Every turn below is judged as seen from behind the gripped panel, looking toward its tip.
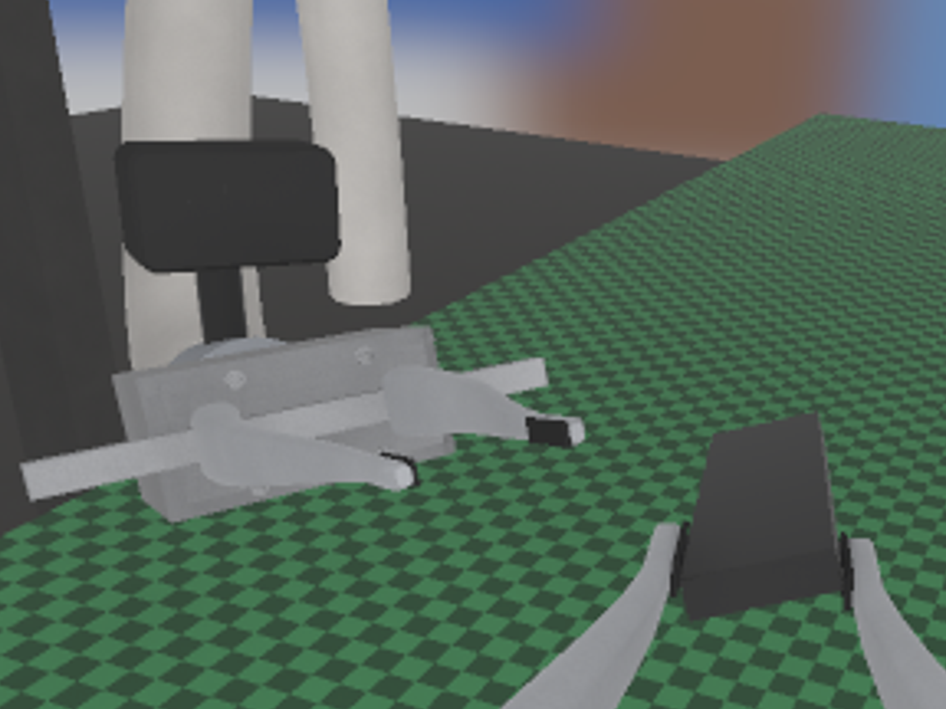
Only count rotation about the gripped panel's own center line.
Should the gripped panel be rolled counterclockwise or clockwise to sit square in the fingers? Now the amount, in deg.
clockwise, 17 degrees

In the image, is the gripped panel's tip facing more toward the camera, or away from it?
away

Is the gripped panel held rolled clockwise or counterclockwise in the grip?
counterclockwise
